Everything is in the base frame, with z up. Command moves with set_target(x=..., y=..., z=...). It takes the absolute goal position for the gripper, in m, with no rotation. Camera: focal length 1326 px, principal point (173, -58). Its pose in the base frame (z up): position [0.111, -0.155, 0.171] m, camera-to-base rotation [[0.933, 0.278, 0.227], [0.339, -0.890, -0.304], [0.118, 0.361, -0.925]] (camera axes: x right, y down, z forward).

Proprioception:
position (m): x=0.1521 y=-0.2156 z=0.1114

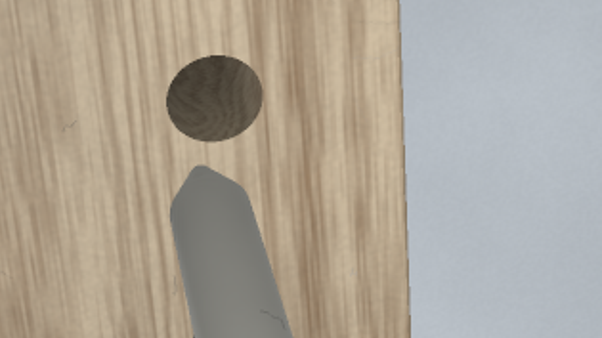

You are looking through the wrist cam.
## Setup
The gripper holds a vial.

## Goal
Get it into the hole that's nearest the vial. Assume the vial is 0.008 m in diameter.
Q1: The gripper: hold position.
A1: set_target(x=0.1521, y=-0.2156, z=0.1114)

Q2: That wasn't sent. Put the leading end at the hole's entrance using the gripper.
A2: set_target(x=0.1525, y=-0.2100, z=0.1053)
